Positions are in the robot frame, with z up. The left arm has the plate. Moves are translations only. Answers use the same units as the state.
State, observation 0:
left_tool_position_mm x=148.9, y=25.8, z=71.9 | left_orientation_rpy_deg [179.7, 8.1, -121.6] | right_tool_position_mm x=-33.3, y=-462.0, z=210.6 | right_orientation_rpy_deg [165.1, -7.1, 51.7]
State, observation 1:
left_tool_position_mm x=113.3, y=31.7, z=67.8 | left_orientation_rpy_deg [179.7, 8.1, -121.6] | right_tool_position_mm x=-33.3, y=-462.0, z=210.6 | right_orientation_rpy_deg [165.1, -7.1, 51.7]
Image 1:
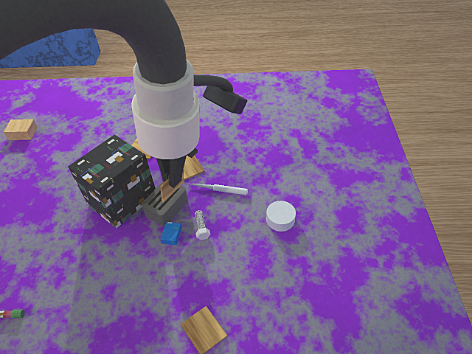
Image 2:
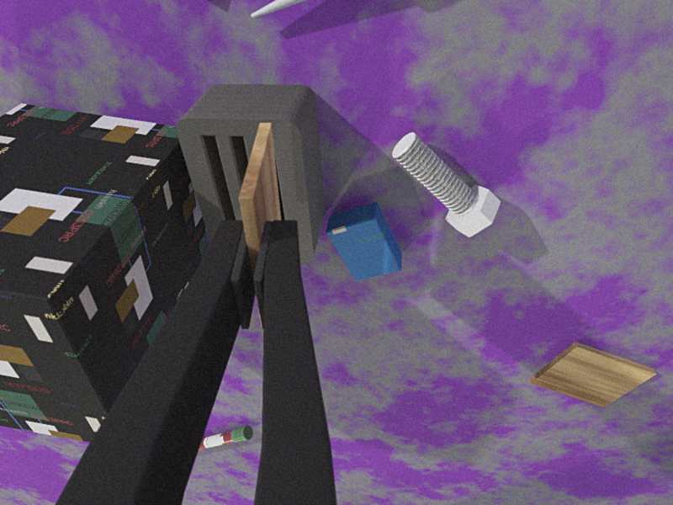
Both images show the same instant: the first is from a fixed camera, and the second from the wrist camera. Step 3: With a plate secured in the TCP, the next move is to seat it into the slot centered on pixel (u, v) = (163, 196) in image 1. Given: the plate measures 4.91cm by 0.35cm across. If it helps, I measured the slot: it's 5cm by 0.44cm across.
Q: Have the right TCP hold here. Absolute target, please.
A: x=-33.3, y=-462.0, z=210.6

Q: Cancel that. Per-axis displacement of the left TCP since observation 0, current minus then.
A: x=-35.6, y=5.9, z=-4.1
